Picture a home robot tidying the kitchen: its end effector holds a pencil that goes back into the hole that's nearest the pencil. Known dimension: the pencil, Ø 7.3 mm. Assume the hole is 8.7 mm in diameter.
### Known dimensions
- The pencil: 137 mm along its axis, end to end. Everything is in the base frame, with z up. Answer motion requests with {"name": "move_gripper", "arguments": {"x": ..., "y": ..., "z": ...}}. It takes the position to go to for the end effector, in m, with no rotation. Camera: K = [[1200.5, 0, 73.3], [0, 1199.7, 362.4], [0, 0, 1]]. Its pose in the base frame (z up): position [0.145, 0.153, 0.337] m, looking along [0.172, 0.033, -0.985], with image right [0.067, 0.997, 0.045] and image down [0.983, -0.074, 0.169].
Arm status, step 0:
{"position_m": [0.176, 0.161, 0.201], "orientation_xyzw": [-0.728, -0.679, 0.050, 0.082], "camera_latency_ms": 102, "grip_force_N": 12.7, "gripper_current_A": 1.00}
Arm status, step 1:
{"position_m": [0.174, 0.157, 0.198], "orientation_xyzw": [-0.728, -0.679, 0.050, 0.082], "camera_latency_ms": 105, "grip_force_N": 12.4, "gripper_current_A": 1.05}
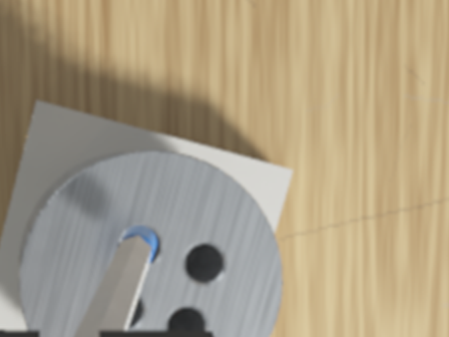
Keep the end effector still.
{"name": "move_gripper", "arguments": {"x": 0.174, "y": 0.157, "z": 0.198}}
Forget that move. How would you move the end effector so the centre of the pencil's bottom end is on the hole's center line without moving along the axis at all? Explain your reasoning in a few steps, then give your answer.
Now at [0.174, 0.157, 0.198]
Move by [0.002, 0.001, 0.000]
x: 0.174 + 0.002 = 0.176
y: 0.157 + 0.001 = 0.158
z: 0.198 + 0.000 = 0.198
So: {"name": "move_gripper", "arguments": {"x": 0.176, "y": 0.158, "z": 0.198}}
